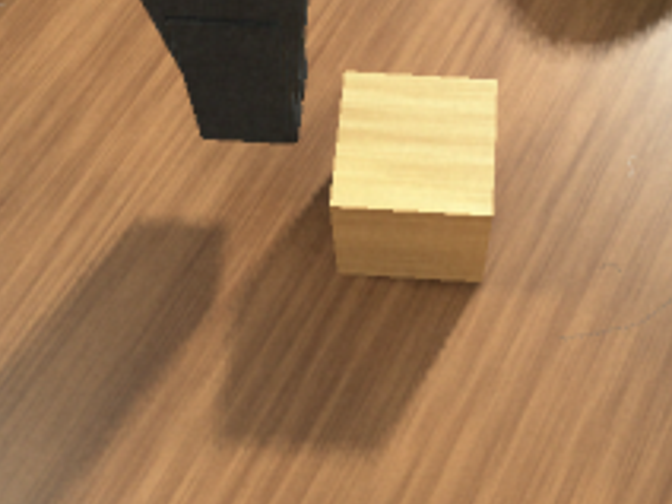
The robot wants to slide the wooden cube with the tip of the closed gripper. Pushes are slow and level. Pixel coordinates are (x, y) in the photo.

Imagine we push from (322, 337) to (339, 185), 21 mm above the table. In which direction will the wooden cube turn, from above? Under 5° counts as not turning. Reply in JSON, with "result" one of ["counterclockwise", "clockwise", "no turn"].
{"result": "clockwise"}
